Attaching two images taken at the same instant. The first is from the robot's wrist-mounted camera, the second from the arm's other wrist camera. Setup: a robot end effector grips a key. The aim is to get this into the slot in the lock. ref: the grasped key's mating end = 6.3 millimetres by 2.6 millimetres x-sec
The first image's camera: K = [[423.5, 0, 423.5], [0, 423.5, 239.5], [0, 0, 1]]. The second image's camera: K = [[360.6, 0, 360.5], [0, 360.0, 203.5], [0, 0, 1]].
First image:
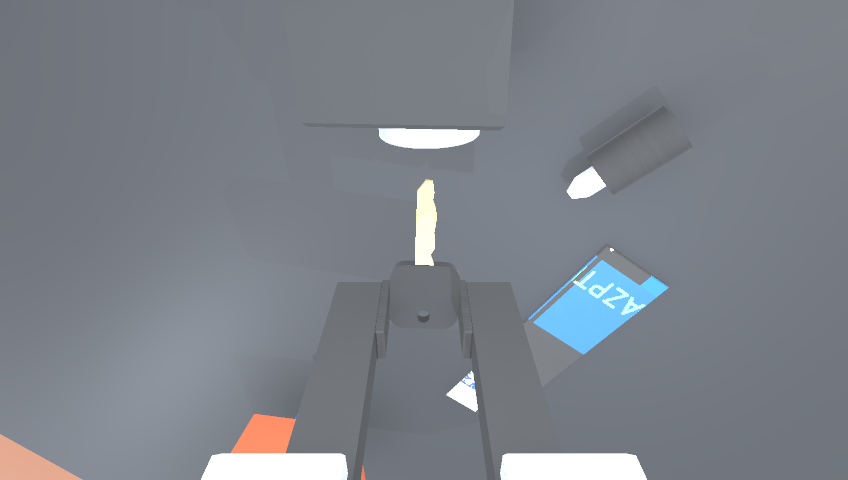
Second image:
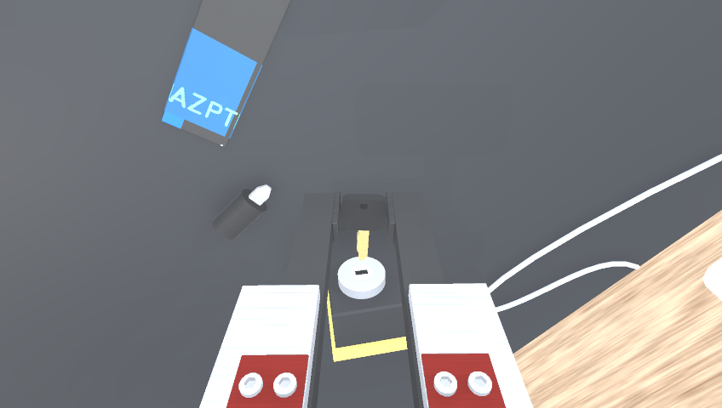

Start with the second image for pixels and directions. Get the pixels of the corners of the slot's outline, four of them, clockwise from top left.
(355, 271), (367, 269), (368, 273), (355, 275)

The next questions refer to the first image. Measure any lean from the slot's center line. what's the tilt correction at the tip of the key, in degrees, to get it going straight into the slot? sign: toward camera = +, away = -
+11°

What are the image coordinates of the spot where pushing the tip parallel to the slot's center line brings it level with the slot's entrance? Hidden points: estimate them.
(428, 135)

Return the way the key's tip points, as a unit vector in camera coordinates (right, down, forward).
[0.04, -0.95, -0.32]

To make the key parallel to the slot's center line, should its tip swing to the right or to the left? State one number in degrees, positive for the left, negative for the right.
4

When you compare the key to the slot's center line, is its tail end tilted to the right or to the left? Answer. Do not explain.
Left

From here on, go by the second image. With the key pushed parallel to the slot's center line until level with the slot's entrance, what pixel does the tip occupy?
(361, 274)

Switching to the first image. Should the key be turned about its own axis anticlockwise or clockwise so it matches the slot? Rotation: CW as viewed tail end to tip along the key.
Anticlockwise

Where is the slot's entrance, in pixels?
(429, 134)

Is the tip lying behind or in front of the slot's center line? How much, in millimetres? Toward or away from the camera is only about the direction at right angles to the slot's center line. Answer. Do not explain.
2 mm in front

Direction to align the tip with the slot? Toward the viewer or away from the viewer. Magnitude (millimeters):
2 mm away

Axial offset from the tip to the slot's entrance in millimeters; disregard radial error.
12 mm

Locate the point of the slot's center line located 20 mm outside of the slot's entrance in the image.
(430, 203)

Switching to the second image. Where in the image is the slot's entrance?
(361, 272)

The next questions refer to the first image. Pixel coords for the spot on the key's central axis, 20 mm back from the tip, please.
(426, 249)

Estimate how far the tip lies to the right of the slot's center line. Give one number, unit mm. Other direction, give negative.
0

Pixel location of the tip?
(429, 180)

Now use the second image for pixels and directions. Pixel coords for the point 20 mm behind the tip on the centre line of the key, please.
(362, 233)

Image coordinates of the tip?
(361, 257)
